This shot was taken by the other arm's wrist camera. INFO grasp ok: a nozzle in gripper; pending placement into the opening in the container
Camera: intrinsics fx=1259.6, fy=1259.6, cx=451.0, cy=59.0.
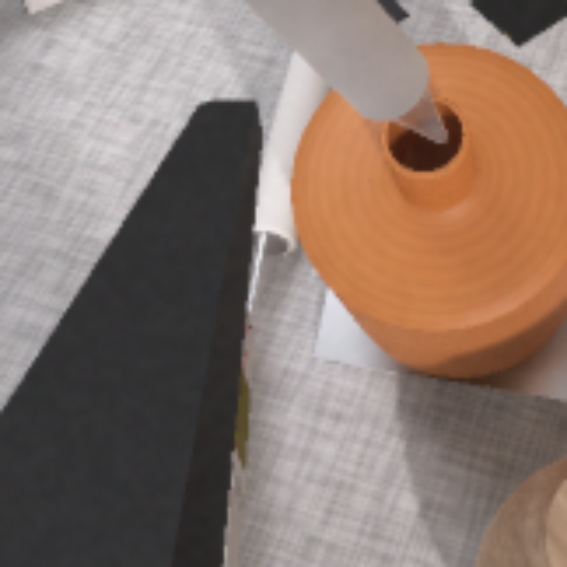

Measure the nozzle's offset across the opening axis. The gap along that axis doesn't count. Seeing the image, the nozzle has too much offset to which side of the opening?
The right

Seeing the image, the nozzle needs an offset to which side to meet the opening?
The left

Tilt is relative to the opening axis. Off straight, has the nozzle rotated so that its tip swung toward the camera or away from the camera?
Toward the camera

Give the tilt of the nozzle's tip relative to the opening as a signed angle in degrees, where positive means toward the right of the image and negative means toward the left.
+15°

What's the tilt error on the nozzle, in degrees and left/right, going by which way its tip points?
15° right

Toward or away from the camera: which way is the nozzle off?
Toward the camera

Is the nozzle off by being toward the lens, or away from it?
Toward the lens, 5 mm.
